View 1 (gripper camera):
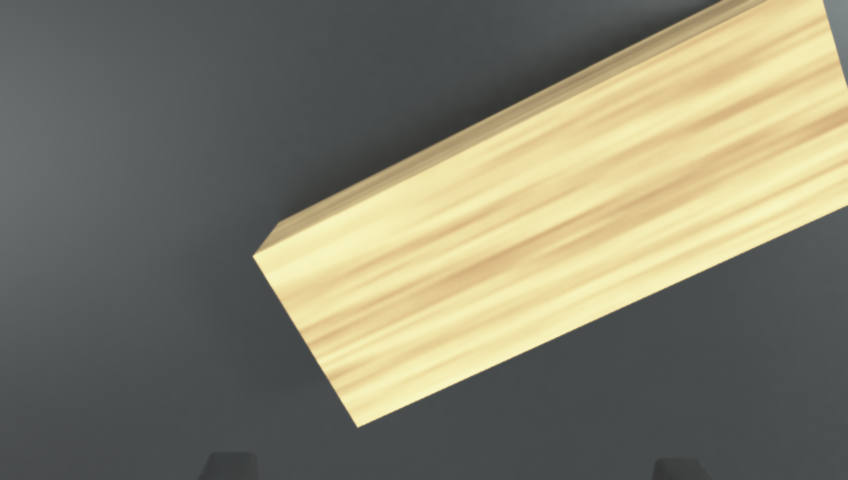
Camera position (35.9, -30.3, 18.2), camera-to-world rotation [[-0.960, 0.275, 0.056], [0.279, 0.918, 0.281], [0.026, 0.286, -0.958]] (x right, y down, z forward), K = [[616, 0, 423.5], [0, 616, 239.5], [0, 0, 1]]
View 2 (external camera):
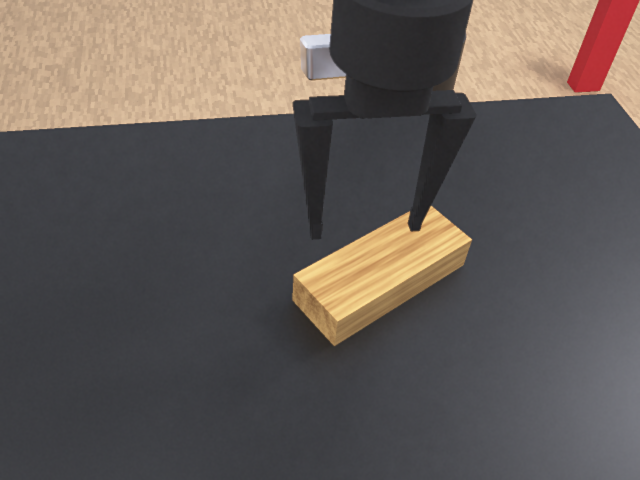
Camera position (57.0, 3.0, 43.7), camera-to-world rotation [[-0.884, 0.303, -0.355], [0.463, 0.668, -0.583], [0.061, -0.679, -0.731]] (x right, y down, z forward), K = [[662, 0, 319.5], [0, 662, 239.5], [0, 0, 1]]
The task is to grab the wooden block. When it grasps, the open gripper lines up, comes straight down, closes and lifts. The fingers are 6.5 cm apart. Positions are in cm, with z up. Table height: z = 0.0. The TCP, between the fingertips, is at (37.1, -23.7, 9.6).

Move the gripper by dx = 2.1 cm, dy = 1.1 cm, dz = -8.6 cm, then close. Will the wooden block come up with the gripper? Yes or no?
No

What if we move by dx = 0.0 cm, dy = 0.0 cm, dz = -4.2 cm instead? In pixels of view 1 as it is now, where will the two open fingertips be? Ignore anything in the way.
(300, 356) and (582, 362)

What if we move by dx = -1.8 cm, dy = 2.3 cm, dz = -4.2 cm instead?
(405, 422) and (675, 426)

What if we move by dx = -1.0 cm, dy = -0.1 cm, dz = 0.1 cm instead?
(312, 456) and (709, 461)

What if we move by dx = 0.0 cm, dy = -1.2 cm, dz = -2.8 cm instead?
(269, 338) and (589, 344)

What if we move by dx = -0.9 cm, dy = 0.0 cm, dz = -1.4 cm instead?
(320, 415) and (667, 420)
